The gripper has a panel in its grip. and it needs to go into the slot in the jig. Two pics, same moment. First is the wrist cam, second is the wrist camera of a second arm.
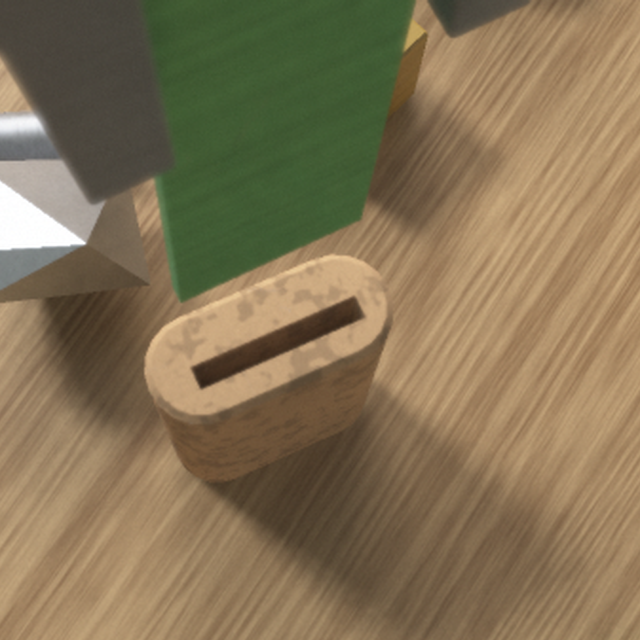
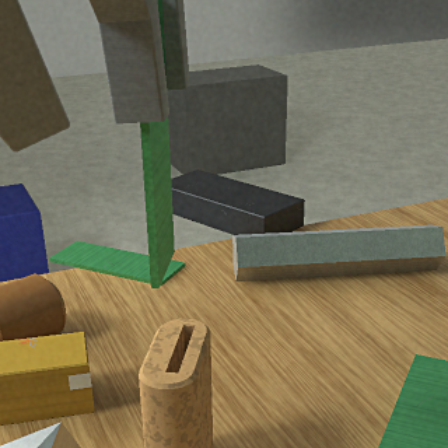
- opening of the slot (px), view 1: (278, 342)
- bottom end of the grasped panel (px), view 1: (267, 254)
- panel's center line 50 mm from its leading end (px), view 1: (280, 39)
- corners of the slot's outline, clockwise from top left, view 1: (190, 367), (355, 295), (366, 317), (200, 390)
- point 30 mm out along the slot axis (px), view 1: (280, 275)
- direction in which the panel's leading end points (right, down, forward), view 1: [-0.05, 0.16, 0.99]
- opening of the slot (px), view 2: (181, 347)
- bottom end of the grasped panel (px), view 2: (163, 269)
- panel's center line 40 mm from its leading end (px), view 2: (155, 136)
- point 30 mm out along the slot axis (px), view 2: (176, 262)
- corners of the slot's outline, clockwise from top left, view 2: (183, 325), (195, 325), (178, 373), (165, 372)
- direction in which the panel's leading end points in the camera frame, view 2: [0.02, 0.88, 0.47]
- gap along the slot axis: 27.4 mm
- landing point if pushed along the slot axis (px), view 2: (168, 346)
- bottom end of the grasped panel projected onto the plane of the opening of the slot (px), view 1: (268, 318)
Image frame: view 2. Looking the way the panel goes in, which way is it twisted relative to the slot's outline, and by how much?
Counterclockwise, 2°
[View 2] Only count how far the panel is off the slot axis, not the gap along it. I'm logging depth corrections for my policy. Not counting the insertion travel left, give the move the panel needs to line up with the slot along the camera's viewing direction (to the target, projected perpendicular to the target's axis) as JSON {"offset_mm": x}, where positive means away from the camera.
{"offset_mm": -1.1}
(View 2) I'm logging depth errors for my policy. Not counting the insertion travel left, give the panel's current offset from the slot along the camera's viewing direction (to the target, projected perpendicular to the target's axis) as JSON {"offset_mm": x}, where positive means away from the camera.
{"offset_mm": 1.1}
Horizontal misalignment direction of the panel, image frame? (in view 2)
left
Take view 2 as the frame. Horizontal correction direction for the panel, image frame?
right
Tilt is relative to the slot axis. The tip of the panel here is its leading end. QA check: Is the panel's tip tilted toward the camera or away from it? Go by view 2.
The tip is tilted 2° toward the camera.
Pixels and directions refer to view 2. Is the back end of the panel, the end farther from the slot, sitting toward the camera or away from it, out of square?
Away from it
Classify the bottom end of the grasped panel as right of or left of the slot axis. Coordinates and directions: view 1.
left
